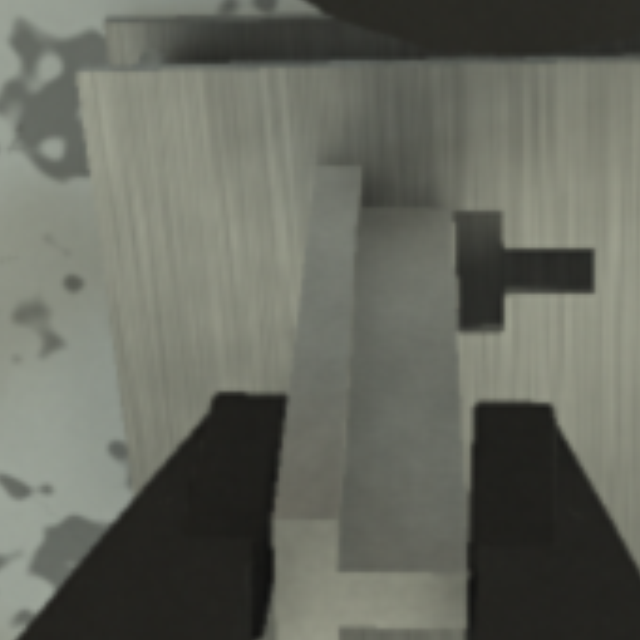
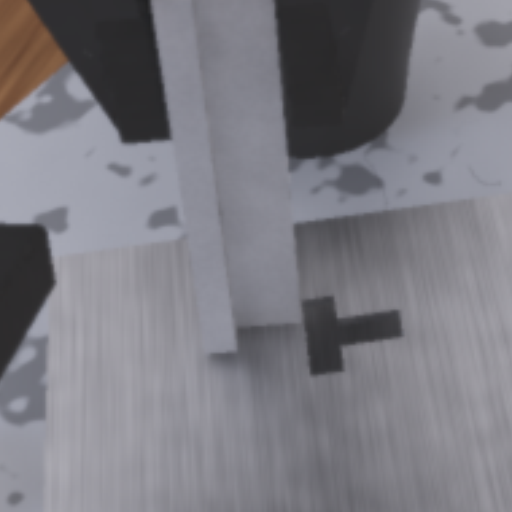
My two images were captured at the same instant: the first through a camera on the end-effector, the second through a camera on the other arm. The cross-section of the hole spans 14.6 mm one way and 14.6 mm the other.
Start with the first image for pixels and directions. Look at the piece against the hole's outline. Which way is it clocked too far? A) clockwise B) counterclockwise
A
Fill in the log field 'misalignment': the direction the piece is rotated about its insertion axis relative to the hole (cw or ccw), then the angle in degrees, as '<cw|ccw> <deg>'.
cw 3
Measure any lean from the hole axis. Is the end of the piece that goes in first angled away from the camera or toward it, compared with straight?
away
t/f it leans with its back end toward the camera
true
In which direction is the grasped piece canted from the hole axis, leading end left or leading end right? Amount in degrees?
Left, 3 deg
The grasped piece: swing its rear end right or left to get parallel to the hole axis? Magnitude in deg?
Left, 3 deg
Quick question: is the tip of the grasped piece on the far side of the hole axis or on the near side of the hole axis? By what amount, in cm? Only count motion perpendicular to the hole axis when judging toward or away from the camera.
Near side, 0.43 cm
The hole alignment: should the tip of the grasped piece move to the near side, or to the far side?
Far side
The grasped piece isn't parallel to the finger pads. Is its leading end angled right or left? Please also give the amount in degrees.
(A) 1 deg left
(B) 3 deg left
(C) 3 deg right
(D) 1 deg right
B
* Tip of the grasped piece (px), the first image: (384, 229)
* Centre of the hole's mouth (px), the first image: (525, 271)
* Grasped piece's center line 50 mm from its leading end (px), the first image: (375, 486)
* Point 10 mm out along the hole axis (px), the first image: (525, 317)
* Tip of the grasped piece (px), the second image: (252, 314)
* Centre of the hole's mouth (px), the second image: (353, 330)
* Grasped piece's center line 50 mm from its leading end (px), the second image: (223, 60)
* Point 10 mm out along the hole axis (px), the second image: (348, 287)
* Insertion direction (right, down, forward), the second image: [-0.02, 0.70, 0.71]
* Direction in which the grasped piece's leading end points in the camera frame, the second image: [-0.06, 0.72, 0.69]
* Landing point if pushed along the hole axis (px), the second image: (253, 316)
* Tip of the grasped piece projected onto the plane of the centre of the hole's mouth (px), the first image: (384, 226)
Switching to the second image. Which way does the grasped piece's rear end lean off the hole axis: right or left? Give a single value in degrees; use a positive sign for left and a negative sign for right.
-3
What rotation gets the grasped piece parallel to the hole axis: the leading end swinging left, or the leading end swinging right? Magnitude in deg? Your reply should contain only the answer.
Right, 3 deg
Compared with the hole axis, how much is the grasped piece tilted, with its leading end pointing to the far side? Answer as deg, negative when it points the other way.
-1
